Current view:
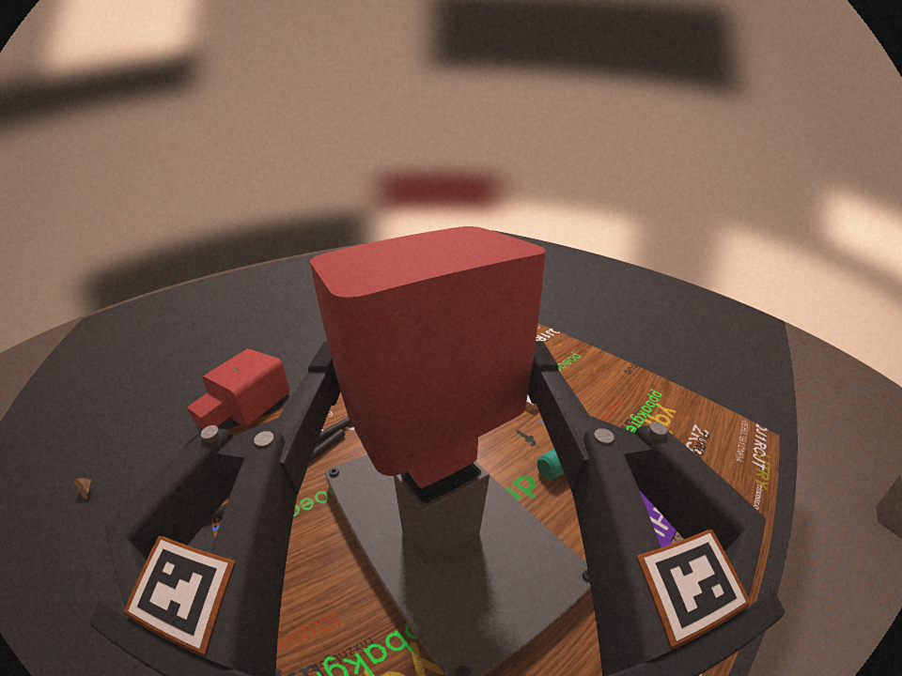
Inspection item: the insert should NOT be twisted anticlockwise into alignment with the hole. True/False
False
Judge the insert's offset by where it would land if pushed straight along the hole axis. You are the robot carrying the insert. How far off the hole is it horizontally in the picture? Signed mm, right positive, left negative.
-0.8 mm
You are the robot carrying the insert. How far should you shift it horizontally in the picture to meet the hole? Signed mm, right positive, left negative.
+0.8 mm
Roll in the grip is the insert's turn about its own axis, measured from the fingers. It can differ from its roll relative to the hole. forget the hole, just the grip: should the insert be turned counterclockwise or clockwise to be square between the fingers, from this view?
clockwise
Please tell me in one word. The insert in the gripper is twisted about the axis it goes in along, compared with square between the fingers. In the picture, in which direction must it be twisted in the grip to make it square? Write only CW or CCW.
CW
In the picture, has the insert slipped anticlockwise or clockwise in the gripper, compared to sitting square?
anticlockwise
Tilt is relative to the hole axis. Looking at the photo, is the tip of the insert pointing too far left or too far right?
It's pointing too far right.
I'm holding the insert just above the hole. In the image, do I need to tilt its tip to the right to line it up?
No
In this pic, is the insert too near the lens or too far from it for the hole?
Too far
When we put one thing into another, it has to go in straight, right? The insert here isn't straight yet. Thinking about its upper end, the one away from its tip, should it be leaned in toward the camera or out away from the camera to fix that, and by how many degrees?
Out away from the camera, 5 degrees.
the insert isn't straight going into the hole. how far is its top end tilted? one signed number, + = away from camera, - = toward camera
-5°
